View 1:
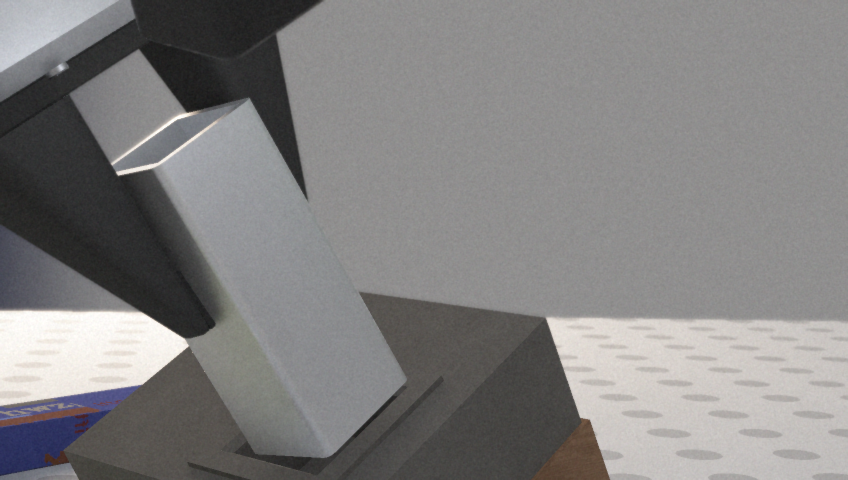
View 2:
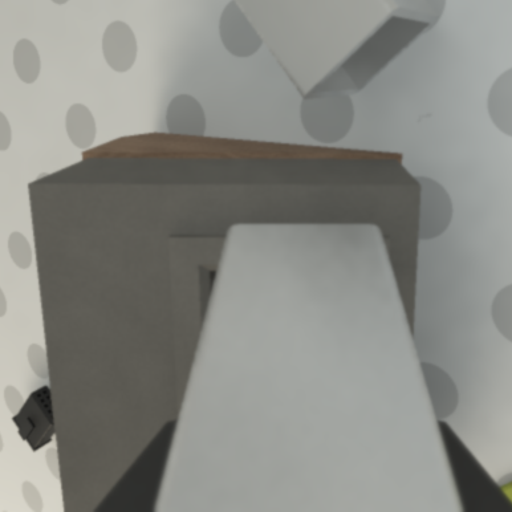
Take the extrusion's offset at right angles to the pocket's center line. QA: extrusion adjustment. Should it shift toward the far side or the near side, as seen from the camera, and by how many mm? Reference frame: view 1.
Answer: Far side, 15.4 mm
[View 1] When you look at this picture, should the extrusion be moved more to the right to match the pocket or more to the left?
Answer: left
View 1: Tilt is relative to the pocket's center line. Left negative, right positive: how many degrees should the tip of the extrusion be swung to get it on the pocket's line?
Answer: -6°
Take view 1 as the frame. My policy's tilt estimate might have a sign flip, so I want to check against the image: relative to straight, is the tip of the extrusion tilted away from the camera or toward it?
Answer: The tip is tilted toward the camera.
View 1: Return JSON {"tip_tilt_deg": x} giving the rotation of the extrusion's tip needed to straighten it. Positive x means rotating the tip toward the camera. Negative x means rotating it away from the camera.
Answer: {"tip_tilt_deg": -8}
